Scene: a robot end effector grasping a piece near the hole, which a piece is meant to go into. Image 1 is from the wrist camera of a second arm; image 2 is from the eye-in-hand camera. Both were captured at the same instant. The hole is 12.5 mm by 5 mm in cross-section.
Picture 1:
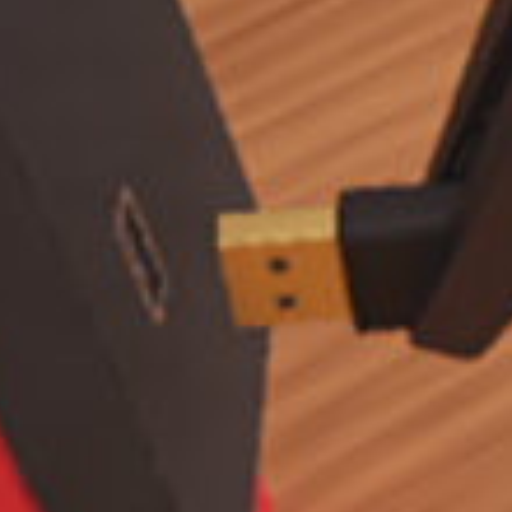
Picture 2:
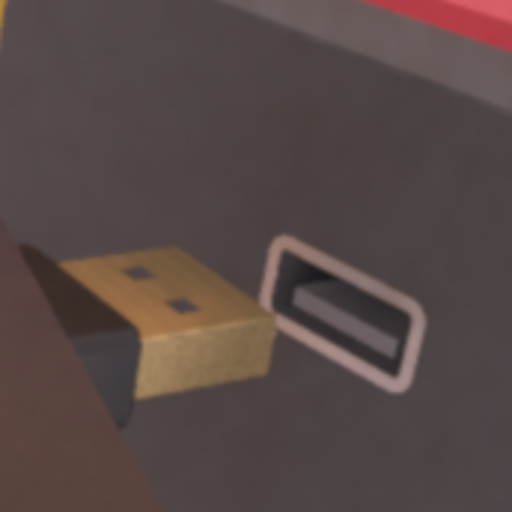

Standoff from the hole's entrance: 7 mm
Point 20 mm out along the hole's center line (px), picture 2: [125, 356]
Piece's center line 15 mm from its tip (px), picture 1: [375, 260]
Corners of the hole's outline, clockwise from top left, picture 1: [125, 194], [162, 280], [157, 315], [120, 230]
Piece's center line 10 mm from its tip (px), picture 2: [102, 327]
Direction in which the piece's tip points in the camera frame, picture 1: [-0.99, 0.08, -0.06]
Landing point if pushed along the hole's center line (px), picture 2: [294, 293]
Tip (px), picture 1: [226, 272]

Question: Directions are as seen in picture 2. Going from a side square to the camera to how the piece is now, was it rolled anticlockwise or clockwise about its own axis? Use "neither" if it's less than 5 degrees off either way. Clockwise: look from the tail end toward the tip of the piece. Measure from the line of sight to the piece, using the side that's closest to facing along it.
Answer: Clockwise
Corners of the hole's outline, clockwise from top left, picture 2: [282, 246], [415, 315], [398, 381], [268, 308]

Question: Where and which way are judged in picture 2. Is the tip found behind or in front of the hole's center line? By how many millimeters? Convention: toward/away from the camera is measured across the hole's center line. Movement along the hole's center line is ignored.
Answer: 4 mm behind

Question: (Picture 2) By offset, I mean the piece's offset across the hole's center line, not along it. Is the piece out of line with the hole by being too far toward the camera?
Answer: No

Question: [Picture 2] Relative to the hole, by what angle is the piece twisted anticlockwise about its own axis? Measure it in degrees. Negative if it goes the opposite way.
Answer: -1
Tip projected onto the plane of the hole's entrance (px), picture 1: [154, 281]

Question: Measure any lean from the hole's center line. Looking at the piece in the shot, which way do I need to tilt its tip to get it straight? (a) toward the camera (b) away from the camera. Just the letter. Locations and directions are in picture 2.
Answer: b

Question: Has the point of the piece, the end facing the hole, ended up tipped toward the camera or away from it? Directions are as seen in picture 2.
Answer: Toward the camera

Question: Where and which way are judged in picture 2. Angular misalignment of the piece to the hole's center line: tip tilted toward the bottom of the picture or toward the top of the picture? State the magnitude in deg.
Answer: 1 degree down

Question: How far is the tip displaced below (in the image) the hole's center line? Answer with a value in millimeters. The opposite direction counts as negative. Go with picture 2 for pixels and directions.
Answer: -2

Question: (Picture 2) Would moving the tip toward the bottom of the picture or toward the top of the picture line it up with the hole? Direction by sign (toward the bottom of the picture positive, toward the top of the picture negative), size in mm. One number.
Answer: 2
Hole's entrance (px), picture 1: [142, 255]
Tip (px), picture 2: [221, 308]
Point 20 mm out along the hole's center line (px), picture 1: [338, 230]
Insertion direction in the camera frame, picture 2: [0.83, -0.12, 0.55]
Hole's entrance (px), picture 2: [338, 311]
